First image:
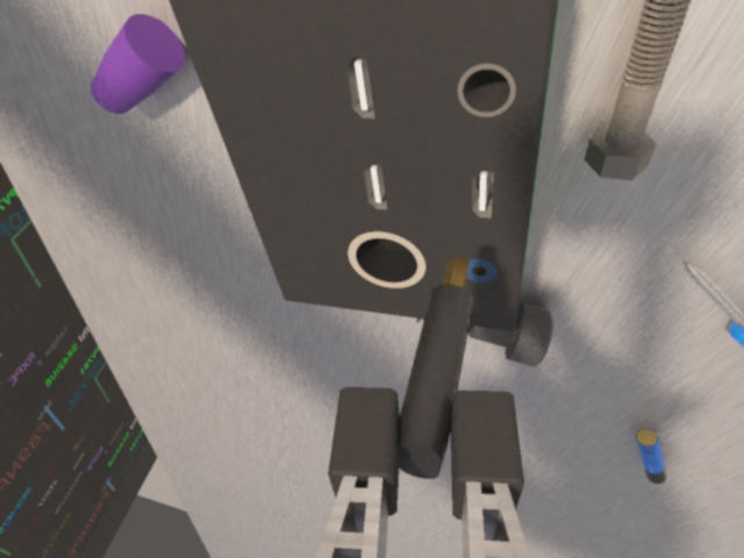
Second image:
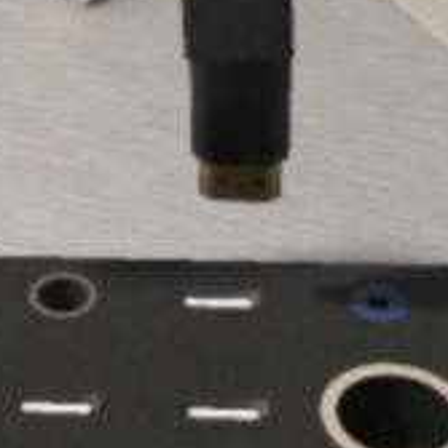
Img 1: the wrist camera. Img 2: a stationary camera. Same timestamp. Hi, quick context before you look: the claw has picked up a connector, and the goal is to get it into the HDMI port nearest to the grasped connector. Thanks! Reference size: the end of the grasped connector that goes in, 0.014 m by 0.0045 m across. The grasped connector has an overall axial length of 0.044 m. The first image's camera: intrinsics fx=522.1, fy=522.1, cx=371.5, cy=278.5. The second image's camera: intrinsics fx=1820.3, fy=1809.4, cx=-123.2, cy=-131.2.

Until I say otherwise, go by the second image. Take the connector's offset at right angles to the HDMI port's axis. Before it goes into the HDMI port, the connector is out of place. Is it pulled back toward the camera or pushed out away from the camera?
Pulled back
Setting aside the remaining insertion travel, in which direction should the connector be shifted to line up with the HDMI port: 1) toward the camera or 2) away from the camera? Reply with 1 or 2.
2
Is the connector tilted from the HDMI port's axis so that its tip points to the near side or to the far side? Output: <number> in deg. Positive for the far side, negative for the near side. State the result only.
0
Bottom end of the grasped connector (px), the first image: (457, 277)
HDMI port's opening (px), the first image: (482, 195)
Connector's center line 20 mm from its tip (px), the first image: (441, 350)
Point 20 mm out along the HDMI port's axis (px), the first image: (471, 251)
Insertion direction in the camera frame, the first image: [0.26, -0.73, 0.63]
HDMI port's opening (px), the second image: (218, 298)
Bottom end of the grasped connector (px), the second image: (239, 194)
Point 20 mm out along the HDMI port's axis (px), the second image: (218, 209)
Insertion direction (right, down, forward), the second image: [0.08, 0.89, 0.45]
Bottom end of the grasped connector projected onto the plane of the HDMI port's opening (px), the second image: (238, 308)
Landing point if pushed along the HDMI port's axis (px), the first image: (472, 205)
